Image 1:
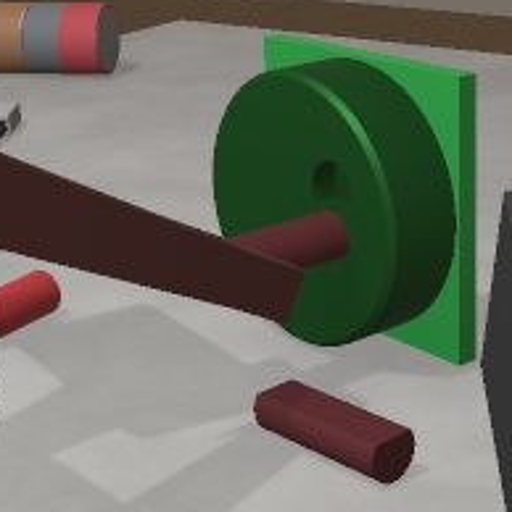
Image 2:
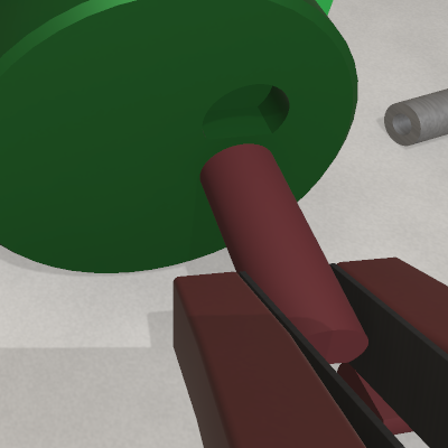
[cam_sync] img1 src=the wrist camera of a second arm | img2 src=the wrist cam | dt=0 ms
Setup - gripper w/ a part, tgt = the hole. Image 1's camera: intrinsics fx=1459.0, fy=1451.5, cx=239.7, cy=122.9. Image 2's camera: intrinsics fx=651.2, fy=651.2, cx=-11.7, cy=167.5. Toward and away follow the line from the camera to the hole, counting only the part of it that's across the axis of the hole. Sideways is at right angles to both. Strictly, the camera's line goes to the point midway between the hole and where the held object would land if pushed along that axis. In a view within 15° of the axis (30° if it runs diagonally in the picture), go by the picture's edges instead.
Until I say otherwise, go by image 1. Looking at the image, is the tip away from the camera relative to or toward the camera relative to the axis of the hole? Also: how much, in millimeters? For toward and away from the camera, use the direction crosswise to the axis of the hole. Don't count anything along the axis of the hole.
3.8 mm away
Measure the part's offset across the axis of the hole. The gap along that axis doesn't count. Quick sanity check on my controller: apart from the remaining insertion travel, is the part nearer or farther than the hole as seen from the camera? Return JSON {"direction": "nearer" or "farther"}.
{"direction": "farther"}
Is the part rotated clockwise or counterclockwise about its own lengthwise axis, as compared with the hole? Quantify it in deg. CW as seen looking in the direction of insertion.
0 deg
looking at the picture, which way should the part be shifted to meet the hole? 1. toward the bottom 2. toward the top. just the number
2
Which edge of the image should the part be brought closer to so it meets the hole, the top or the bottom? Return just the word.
top
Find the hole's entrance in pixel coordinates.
(331, 189)
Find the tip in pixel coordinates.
(331, 236)
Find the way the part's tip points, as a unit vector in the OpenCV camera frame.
[0.79, -0.19, 0.58]
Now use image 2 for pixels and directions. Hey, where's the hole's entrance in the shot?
(245, 117)
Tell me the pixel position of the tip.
(236, 169)
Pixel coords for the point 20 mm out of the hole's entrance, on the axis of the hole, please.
(294, 213)
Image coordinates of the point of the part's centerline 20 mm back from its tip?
(280, 266)
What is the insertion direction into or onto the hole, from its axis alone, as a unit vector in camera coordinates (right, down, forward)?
[-0.07, -0.72, 0.69]
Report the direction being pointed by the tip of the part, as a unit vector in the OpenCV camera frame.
[-0.07, -0.72, 0.69]
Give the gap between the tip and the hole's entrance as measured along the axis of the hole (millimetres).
1.1
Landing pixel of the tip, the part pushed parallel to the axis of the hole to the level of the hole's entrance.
(234, 165)
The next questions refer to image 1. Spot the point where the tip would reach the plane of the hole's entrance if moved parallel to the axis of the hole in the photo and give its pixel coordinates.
(334, 235)
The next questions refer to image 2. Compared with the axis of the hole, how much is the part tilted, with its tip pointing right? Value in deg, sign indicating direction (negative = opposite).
0
